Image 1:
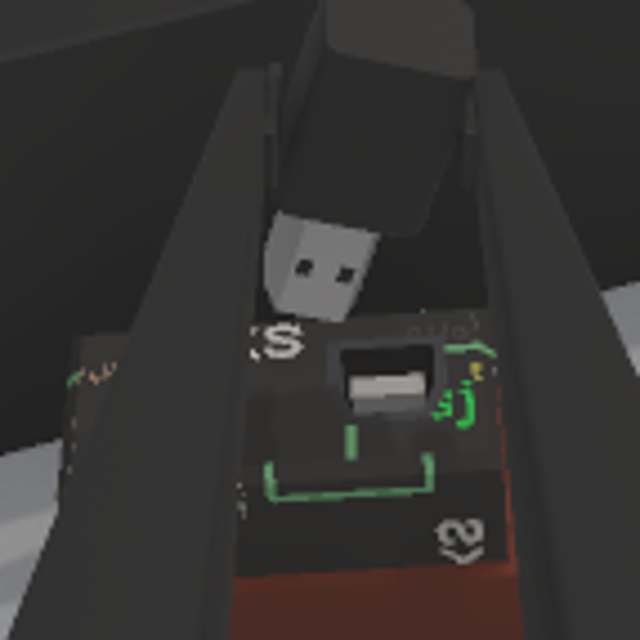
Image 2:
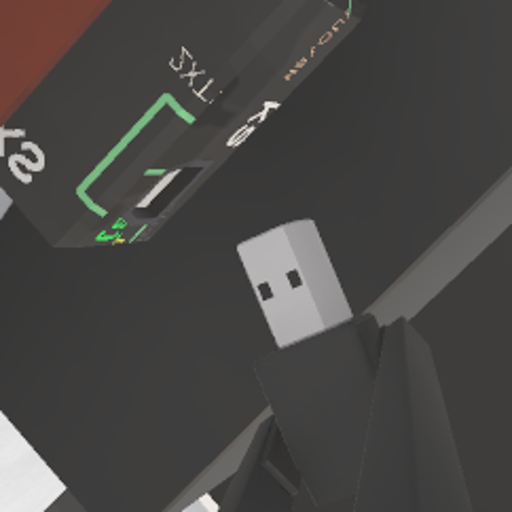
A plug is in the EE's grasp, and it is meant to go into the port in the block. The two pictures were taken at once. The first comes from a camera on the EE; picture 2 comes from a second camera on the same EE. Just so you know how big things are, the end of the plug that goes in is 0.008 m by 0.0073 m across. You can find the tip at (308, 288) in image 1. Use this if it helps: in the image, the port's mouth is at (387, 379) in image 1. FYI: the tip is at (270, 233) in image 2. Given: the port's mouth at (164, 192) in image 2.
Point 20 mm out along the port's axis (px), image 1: (369, 215)
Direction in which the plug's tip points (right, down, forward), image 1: [-0.26, 0.74, 0.62]
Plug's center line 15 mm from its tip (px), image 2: (323, 360)
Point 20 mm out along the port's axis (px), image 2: (283, 330)
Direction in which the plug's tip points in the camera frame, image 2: [-0.38, -0.92, -0.09]
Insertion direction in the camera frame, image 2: [-0.66, -0.75, 0.02]
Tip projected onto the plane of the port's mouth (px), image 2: (202, 156)
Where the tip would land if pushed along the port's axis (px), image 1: (320, 377)

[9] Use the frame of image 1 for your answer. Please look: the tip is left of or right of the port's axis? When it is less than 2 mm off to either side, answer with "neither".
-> Left

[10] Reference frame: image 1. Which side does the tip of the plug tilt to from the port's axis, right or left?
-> Left

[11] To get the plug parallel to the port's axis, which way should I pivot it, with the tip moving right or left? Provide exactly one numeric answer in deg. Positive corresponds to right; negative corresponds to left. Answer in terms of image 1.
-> 20

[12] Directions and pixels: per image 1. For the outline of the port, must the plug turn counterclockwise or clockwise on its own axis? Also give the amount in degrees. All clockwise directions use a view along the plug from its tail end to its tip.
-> 1° counterclockwise
